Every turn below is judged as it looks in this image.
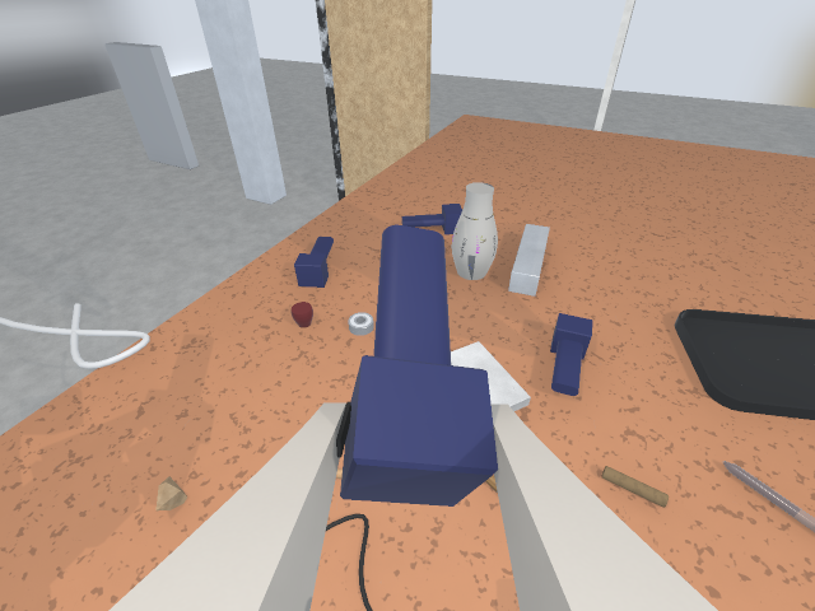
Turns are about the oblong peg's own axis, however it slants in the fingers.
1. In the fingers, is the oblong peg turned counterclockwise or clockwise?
clockwise
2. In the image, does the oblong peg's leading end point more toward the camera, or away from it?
away
